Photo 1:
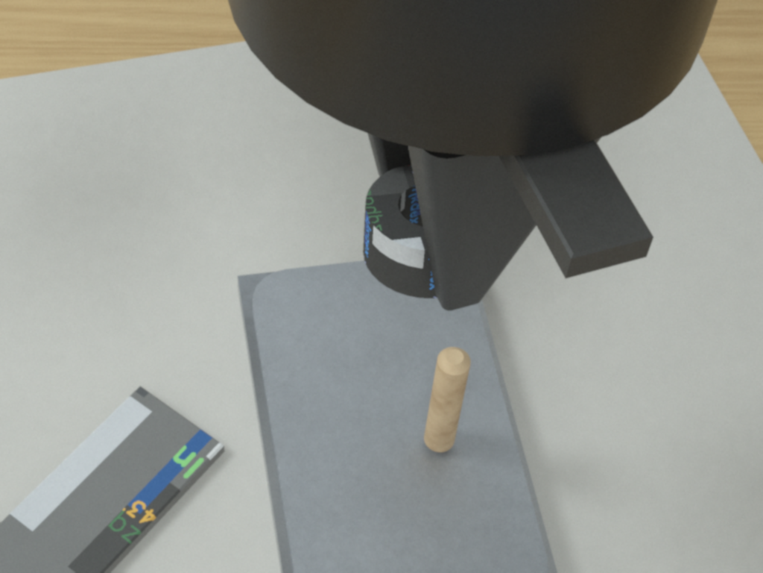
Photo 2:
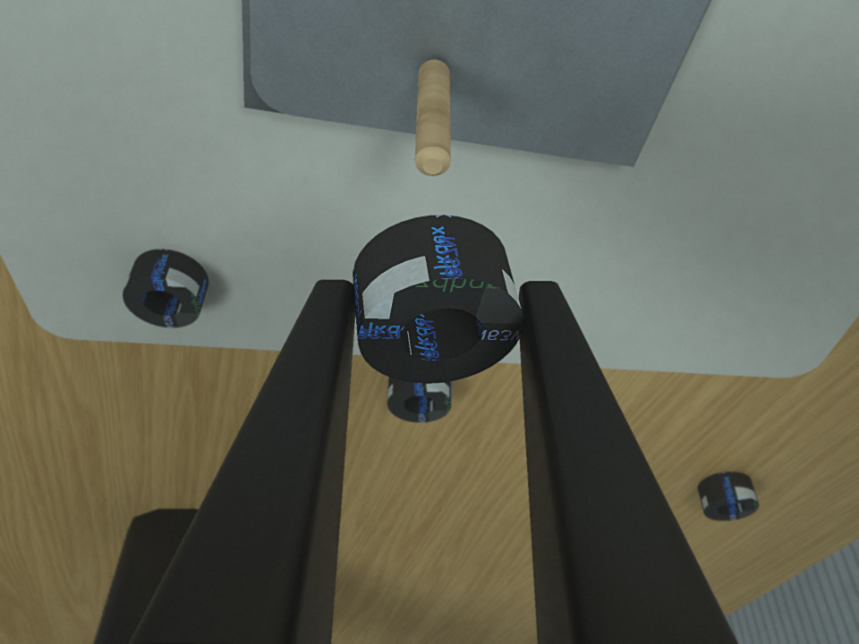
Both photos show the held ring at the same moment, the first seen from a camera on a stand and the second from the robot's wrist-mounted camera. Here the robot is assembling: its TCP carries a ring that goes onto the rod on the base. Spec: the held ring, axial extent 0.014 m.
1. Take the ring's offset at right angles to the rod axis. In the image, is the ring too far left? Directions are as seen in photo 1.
Yes
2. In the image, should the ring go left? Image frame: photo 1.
No
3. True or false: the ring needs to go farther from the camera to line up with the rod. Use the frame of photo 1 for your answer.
True
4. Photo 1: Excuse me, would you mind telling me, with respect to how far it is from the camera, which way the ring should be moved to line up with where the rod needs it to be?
Farther from the camera
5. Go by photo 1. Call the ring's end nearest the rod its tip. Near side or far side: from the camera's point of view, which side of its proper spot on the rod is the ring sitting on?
Near side
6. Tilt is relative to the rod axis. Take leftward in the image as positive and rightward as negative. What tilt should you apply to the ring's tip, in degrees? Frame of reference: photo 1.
2°
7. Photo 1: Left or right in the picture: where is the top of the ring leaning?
Left
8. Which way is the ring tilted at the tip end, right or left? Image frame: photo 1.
Right
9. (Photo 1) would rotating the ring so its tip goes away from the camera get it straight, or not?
yes
